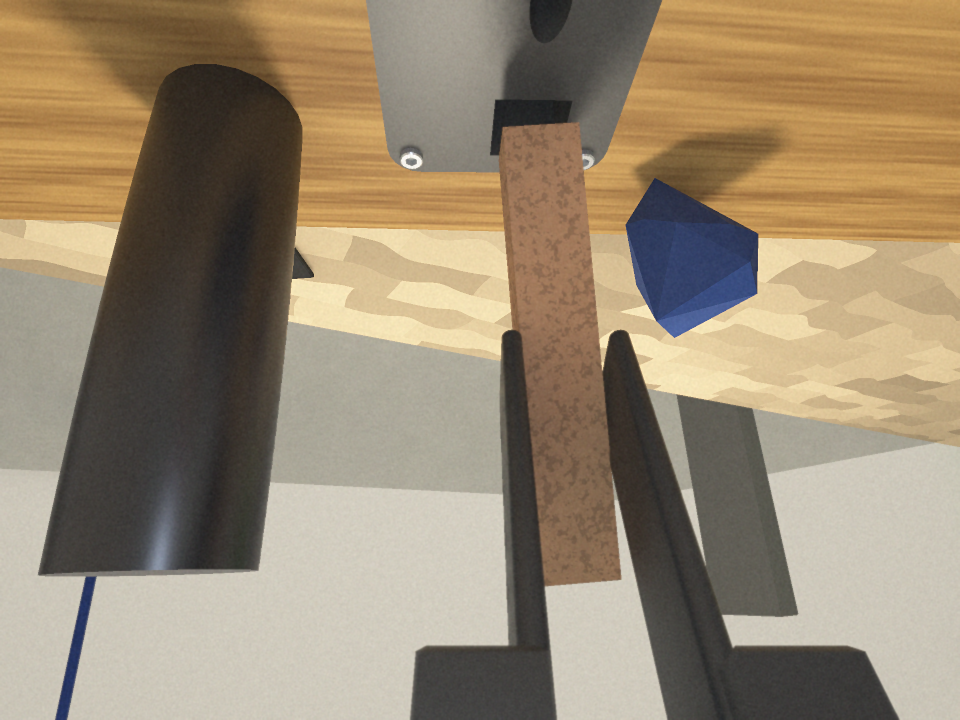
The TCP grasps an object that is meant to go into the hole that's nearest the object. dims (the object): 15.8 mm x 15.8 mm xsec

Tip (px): [536, 142]
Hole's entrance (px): [528, 129]
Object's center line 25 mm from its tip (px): [546, 254]
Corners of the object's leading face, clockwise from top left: [502, 127], [579, 122], [565, 156], [498, 160]
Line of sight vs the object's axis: 65.1°
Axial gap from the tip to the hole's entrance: 6.6 mm
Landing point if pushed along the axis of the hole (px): [534, 119]
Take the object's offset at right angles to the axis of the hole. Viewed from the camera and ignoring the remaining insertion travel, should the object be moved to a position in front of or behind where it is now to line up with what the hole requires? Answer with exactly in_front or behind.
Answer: behind
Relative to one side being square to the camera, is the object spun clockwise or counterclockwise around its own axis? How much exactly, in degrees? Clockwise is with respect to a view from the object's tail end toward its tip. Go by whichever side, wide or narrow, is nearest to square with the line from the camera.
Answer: 9.2° clockwise
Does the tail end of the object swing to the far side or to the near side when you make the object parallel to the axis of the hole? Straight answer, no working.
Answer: Near side
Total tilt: 17.6°
